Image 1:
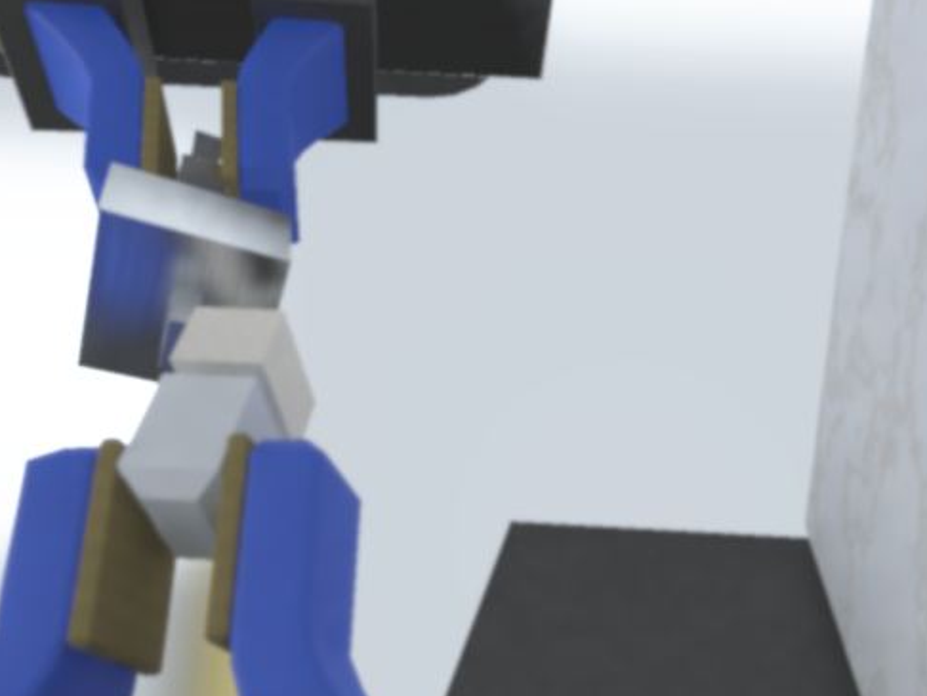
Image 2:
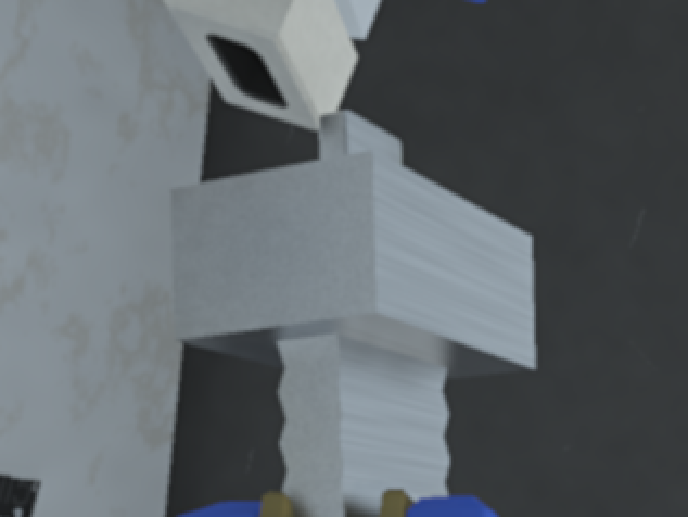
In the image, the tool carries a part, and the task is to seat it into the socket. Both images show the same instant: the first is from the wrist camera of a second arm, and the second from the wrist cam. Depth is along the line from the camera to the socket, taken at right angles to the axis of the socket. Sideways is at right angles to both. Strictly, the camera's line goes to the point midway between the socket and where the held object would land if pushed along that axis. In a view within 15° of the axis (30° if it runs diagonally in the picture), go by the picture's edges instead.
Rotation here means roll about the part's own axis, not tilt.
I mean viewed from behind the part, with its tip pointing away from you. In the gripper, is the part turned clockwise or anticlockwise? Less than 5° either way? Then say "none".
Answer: Anticlockwise
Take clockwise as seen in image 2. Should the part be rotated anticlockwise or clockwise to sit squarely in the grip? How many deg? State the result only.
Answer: Clockwise, 18°
